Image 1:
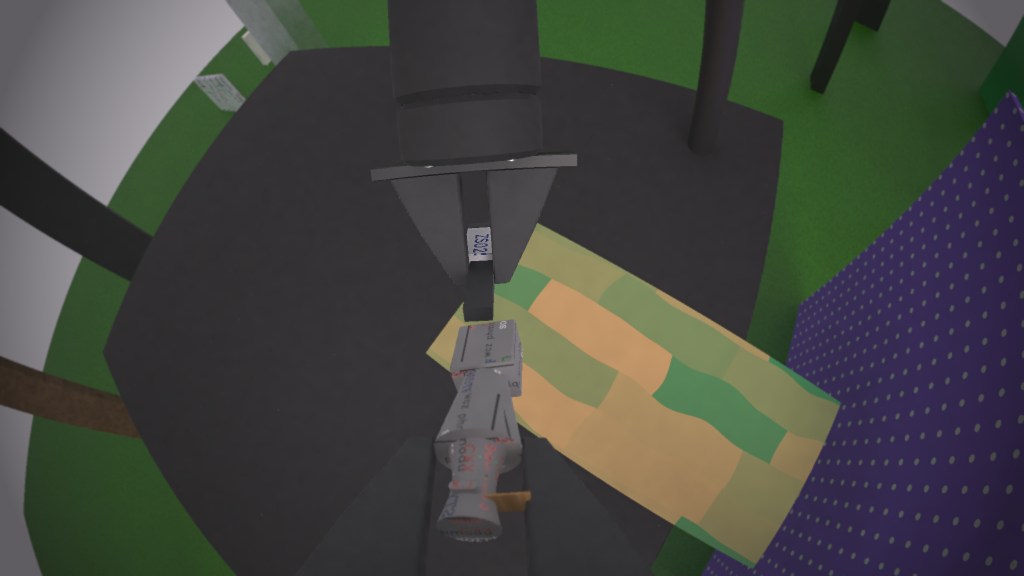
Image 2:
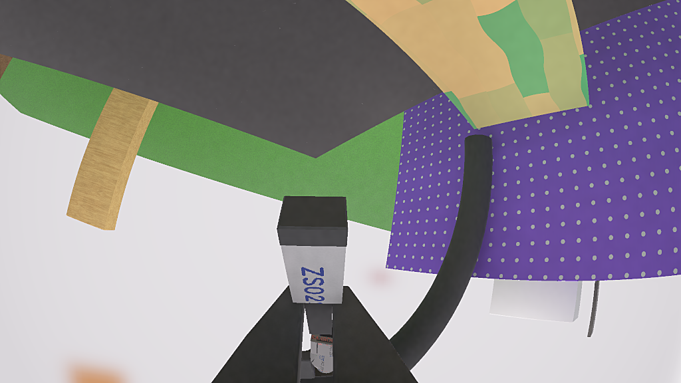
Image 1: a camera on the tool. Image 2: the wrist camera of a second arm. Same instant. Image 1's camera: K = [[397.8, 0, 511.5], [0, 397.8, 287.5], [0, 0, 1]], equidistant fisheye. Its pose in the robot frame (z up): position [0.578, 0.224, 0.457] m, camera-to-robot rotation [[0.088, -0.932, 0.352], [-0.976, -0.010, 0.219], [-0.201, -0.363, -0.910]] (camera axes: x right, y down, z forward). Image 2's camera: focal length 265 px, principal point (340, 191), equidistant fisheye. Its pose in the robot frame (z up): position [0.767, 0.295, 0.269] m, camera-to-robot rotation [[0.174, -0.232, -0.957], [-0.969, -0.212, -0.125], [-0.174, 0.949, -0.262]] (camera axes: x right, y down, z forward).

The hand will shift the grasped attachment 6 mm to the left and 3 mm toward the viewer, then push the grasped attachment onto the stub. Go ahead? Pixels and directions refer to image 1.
No. Tilt the grasped attachment's rear end 3° to the right, pivoting on its leading end. Turn it 8° clockwise, as seen from its rear end. Then make that move, and guide it straight on.
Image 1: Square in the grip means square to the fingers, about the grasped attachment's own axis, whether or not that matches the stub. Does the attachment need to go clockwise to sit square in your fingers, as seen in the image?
Yes
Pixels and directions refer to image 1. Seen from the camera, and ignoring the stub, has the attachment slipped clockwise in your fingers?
No
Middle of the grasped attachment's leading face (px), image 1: (491, 339)
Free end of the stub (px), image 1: (477, 314)
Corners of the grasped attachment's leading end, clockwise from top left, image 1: (458, 326), (515, 318), (523, 352), (469, 359)
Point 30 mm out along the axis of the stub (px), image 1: (473, 362)
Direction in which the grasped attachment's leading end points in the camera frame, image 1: [0.03, -0.51, 0.86]
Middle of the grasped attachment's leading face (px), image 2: (331, 332)
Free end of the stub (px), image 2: (320, 328)
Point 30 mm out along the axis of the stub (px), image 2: (322, 346)
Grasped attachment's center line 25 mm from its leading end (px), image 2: (328, 345)
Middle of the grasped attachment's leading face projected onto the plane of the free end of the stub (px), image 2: (331, 323)
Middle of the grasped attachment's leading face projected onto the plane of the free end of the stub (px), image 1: (492, 320)
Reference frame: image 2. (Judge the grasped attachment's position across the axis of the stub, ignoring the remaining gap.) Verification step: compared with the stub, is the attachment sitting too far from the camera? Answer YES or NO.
YES
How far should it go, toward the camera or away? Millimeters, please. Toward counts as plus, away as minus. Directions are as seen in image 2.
+3 mm
